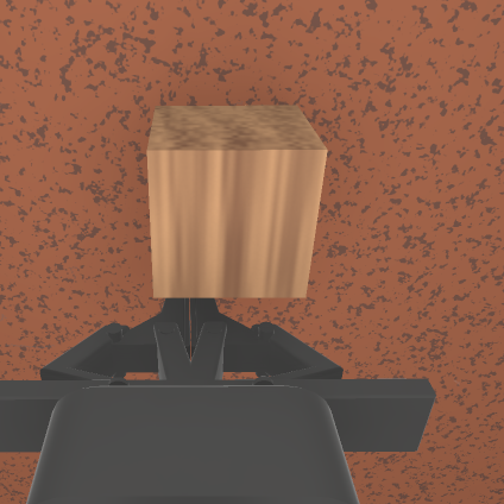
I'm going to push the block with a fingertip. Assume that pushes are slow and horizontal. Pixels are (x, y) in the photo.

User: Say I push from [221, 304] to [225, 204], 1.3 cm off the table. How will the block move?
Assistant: It slides along with almost no turn.
